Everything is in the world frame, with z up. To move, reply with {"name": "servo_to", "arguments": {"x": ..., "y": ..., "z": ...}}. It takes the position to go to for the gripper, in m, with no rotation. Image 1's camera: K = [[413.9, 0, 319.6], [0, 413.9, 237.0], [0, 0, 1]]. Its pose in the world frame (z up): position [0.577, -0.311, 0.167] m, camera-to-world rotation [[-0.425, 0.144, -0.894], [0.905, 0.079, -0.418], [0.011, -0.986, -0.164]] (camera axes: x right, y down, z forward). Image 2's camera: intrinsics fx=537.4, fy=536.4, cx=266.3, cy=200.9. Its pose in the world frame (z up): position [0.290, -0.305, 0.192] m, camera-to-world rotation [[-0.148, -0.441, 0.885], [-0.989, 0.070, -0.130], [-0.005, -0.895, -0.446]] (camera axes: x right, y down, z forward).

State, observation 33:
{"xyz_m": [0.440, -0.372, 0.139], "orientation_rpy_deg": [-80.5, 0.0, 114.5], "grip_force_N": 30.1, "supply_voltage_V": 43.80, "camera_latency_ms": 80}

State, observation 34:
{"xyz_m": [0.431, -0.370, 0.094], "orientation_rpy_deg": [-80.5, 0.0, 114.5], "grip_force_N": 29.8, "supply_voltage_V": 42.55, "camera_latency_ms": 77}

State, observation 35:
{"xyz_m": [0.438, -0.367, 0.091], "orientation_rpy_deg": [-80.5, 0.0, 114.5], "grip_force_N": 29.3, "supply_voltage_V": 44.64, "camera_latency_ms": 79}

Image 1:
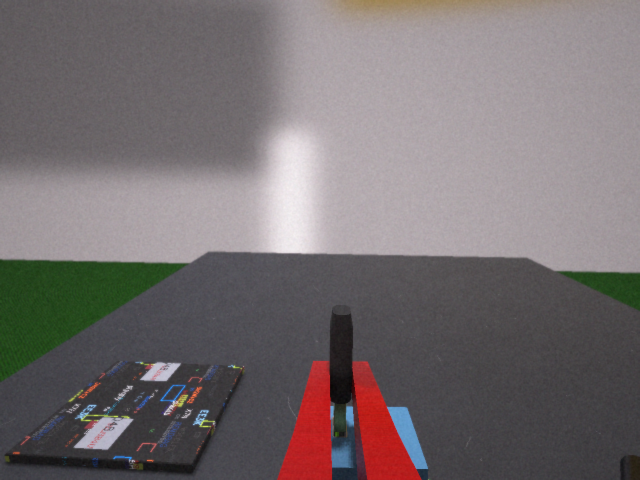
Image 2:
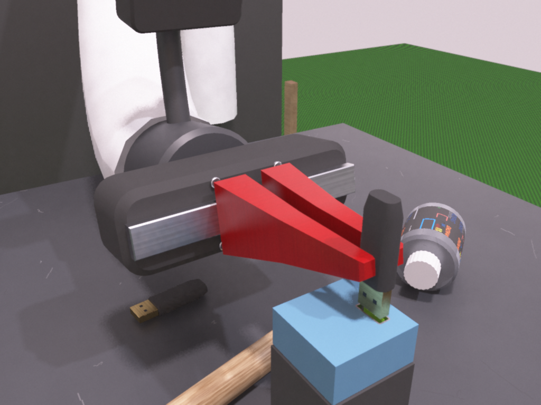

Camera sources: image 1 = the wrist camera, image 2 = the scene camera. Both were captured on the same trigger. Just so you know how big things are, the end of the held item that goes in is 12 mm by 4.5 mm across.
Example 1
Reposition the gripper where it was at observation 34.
{"name": "servo_to", "arguments": {"x": 0.431, "y": -0.370, "z": 0.094}}
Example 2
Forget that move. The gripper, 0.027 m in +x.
{"name": "servo_to", "arguments": {"x": 0.465, "y": -0.367, "z": 0.091}}
